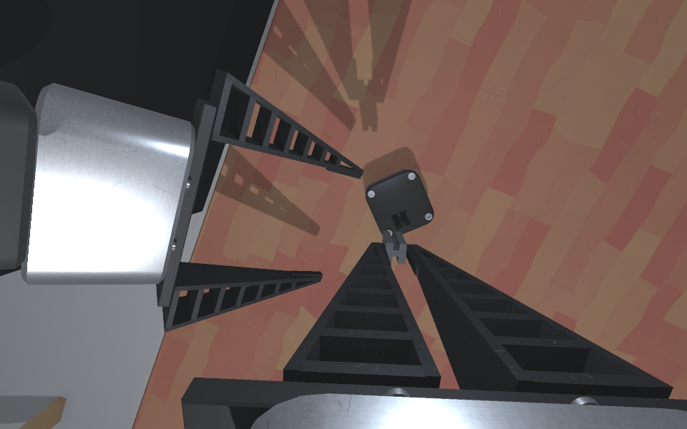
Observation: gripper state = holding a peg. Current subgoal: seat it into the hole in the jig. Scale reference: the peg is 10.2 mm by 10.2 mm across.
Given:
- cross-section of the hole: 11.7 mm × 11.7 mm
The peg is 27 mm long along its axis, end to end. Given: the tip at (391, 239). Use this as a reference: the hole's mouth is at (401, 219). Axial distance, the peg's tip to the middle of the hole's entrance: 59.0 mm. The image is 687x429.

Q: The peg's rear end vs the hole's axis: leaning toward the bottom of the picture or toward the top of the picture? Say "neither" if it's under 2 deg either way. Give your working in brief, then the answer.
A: Tip at (391, 239)
20 mm back along its center line: (394, 249)
If it were straight, that would be at (394, 249)
The difference has a component of 0.2 px toward the top of the picture
At about 1.86 px/mm, that's 0.2 / 1.86 = 0.1 mm
Its rear end leans asin(0.1 / 20) = 0° that way
So: neither
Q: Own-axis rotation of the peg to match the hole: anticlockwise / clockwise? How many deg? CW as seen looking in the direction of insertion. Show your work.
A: Across its tip, its midline runs from (382, 239) to (400, 240)
Matched to the hole, that would run from (383, 243) to (399, 236)
So it's rolled about 27° clockwise
So: 27 deg anticlockwise
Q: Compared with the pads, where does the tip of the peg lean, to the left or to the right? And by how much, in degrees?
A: 4 deg right
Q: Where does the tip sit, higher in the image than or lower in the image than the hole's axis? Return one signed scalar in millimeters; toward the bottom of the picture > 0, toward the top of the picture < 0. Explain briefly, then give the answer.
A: Tip at (391, 239), hole at (401, 219)
Gap along the axis ≈ 59.0 mm
Pushed straight in, it lands at (384, 220)
Its miss has a component of 0.3 px toward the bottom of the picture
Scale that way ≈ 1.28 px/mm
Offset = 0.3 / 1.28 = 0.2 mm
So: 0.2
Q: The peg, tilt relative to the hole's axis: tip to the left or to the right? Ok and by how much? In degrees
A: 0 deg
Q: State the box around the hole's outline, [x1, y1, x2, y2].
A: [391, 210, 410, 229]
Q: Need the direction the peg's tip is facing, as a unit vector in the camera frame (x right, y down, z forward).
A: [0.07, -0.17, 0.98]
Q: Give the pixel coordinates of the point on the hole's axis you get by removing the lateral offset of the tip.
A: (413, 239)
